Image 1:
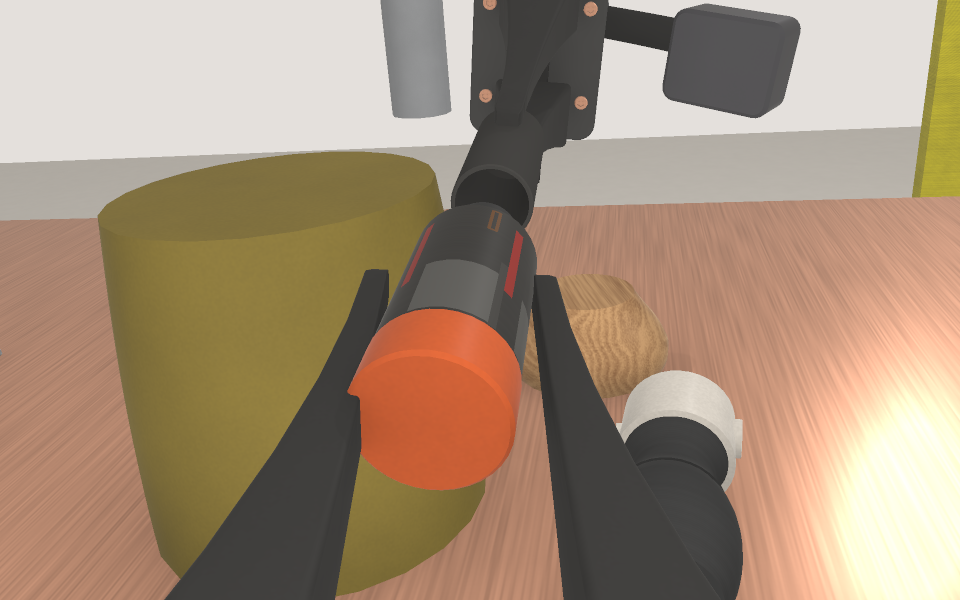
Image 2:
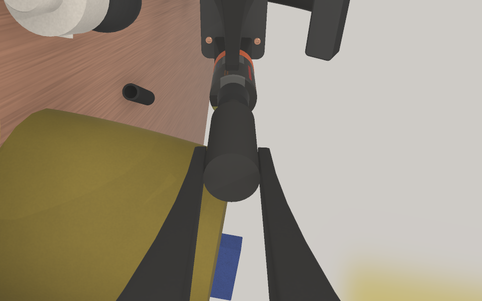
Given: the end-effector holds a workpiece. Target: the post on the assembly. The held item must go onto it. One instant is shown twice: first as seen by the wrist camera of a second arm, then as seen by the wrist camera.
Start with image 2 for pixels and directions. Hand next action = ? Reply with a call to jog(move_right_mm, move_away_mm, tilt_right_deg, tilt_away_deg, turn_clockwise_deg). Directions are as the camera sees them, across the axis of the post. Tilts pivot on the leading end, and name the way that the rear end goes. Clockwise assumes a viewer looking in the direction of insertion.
jog(0.0, -0.2, 0, 0, 0)
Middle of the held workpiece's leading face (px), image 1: (491,204)
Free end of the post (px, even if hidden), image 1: (488,218)
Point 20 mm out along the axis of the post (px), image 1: (498,184)
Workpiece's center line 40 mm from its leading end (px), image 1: (509,145)
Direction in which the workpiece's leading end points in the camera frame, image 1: [-0.12, 0.48, -0.87]
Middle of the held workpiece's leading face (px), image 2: (232,121)
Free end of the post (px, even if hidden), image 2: (233,114)
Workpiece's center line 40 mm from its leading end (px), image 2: (231,171)
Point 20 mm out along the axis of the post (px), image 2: (232,134)
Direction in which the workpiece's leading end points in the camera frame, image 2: [-0.01, -0.46, 0.89]
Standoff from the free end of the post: 7.7 mm
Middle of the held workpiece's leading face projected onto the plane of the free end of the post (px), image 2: (232,114)
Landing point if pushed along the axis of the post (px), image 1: (487,218)
